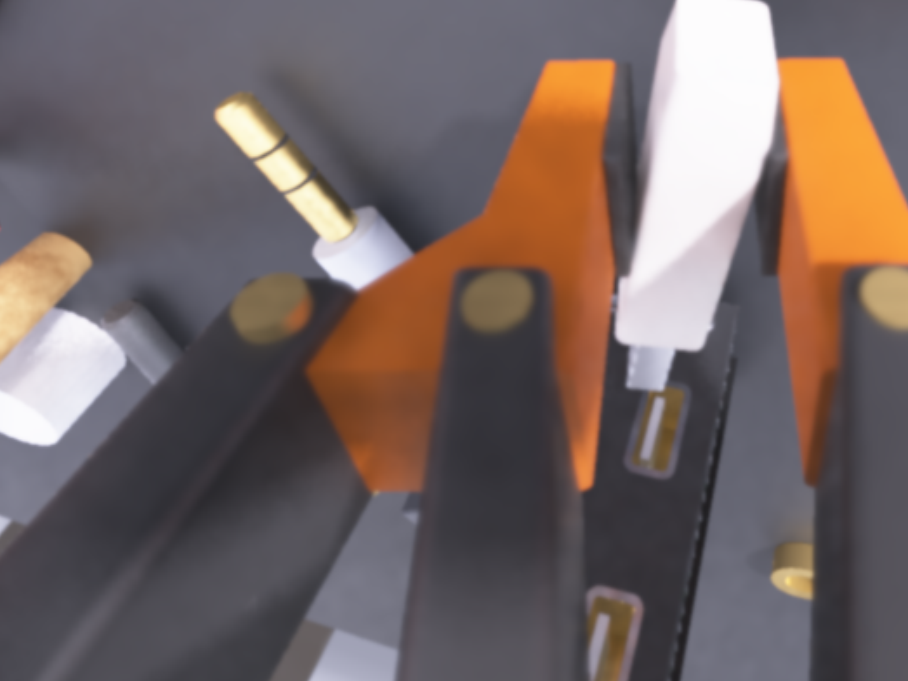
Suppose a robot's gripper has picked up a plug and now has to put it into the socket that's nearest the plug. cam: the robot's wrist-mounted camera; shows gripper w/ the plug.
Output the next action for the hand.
Tilt the plug's rear end 6 degrees to the left, pivoting on its tip. Turn it 12 degrees clockwise, as seen from its rear end. Move the plug 2.4 mm to the right and 0.8 mm away from the viewer. Then guide it straight in.
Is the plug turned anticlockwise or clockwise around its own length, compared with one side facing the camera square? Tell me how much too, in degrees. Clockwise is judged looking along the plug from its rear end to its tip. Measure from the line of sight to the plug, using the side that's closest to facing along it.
Anticlockwise, 10 degrees
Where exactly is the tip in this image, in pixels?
x=647, y=347
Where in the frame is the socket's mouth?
x=658, y=425
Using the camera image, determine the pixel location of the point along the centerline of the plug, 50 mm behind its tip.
x=724, y=40
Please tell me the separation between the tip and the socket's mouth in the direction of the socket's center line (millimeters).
21.0 mm
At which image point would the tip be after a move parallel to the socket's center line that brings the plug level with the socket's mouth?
x=642, y=430
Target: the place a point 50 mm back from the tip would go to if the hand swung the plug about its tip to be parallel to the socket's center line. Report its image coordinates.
x=665, y=28
